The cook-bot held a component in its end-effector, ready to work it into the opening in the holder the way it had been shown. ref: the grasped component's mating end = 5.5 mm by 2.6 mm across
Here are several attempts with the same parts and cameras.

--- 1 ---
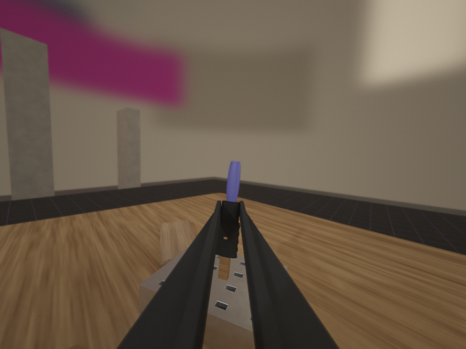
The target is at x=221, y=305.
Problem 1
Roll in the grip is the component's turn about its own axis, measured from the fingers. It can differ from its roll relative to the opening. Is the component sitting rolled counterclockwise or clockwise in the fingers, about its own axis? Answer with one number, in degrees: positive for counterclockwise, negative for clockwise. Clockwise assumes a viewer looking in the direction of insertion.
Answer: -17.2
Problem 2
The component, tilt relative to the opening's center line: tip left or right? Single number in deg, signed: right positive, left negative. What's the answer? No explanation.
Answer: -4.5
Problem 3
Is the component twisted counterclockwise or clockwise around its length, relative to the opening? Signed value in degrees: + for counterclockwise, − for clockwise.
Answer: 4.3
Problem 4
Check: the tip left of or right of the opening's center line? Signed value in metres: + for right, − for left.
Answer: 0.0006

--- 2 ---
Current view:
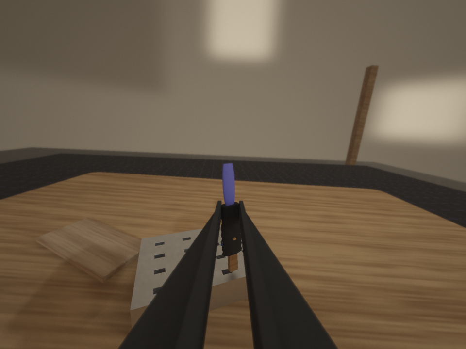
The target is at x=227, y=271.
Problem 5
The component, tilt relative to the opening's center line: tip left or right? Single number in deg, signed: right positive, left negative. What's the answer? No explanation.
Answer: 6.0
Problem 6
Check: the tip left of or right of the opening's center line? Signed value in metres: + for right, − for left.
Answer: 0.0035

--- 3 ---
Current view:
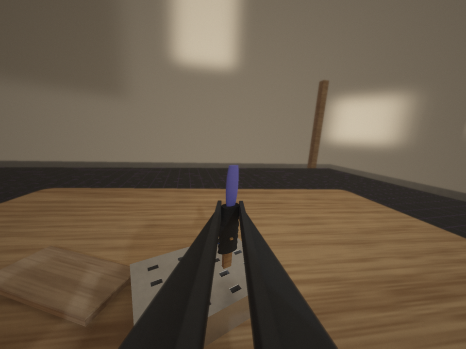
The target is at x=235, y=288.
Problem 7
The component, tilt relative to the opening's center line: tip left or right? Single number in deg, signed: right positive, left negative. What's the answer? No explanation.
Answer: -1.0
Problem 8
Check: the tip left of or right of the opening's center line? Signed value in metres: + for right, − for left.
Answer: -0.0063

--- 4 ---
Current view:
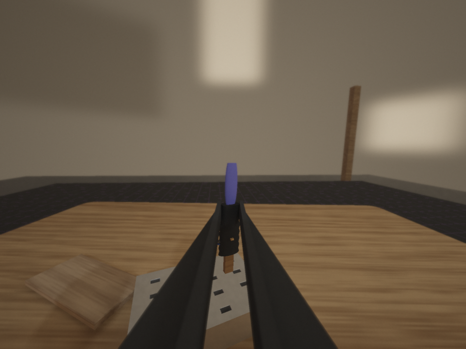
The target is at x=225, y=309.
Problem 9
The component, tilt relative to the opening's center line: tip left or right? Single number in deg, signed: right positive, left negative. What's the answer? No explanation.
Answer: -1.4
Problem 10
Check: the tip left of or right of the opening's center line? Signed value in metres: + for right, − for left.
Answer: 0.0012

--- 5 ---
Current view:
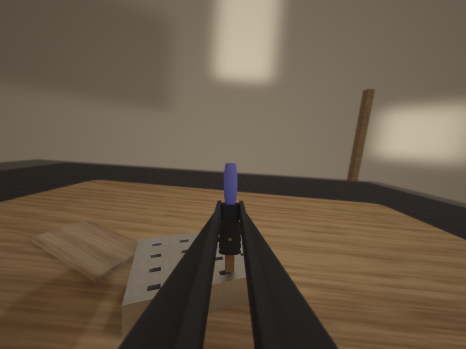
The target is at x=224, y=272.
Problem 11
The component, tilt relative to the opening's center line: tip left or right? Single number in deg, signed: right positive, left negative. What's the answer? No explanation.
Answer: 3.8
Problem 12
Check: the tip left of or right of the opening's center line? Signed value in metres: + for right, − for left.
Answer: 0.0028
